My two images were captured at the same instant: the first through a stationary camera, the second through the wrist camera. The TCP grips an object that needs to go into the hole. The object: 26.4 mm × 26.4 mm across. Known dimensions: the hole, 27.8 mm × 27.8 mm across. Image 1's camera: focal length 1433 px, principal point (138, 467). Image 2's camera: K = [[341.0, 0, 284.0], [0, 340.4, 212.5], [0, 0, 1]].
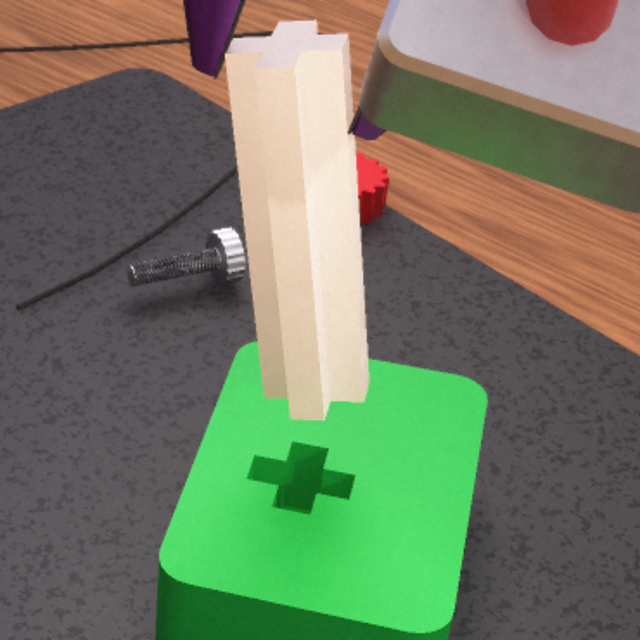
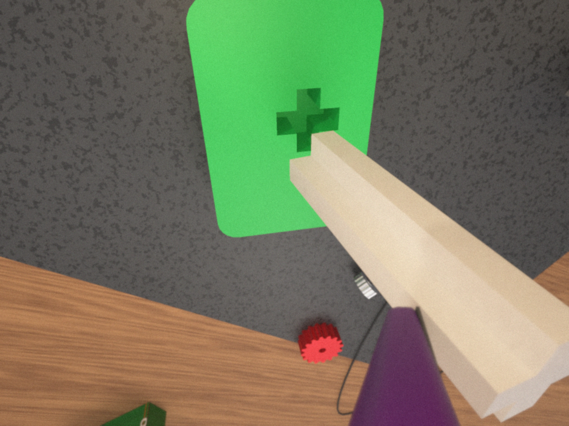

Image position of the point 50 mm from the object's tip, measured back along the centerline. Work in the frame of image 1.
(301, 220)

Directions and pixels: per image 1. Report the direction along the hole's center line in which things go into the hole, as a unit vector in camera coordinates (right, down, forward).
[-0.02, 0.75, 0.66]

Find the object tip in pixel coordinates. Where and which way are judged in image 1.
(316, 390)

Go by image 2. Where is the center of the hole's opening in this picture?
(308, 121)

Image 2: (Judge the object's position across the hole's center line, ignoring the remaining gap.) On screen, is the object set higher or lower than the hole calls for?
lower

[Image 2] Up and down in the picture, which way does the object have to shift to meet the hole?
Up

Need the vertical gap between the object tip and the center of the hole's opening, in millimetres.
22 mm

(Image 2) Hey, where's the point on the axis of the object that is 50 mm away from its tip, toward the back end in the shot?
(397, 238)

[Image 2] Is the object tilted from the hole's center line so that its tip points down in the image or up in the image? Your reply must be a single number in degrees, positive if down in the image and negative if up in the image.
-1

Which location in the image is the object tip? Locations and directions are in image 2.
(320, 163)

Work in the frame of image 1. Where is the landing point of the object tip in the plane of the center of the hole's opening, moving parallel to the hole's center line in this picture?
(308, 454)

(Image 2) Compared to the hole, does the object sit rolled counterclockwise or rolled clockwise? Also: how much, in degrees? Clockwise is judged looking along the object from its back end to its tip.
0°

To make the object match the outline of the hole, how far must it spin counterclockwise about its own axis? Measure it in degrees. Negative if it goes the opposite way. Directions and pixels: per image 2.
0

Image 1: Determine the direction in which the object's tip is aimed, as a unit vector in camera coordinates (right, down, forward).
[0.15, 0.79, 0.60]

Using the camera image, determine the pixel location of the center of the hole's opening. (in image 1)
(301, 477)

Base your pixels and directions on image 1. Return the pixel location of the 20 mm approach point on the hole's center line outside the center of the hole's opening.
(308, 419)

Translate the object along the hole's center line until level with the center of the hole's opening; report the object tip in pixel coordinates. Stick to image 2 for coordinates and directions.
(307, 142)

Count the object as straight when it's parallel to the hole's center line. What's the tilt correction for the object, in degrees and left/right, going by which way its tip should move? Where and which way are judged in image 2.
10° right

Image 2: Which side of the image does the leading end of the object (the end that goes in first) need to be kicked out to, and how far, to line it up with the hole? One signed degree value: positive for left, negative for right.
-10°

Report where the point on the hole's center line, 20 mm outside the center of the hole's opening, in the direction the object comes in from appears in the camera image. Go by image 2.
(320, 138)

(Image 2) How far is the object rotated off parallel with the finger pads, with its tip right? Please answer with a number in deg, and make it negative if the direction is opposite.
-25

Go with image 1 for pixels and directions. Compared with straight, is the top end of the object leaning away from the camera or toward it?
Away

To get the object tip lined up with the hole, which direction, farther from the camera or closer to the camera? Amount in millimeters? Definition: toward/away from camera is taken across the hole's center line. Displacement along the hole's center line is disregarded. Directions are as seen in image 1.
Closer, 10 mm

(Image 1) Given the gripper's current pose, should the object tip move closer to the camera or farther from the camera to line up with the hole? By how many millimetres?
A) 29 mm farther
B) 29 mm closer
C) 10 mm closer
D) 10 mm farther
C
